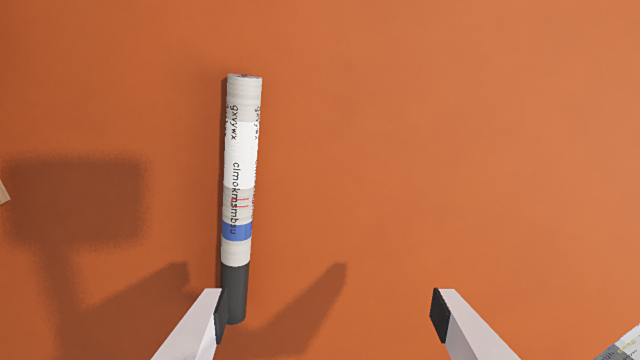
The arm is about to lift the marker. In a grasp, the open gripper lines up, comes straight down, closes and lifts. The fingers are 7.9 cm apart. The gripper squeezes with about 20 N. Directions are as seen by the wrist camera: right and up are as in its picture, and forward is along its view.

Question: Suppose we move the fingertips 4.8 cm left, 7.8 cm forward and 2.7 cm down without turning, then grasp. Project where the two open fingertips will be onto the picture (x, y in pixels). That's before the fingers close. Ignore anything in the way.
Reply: (180, 303) and (312, 303)

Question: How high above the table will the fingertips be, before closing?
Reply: 0.6 cm

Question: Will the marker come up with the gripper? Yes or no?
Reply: Yes
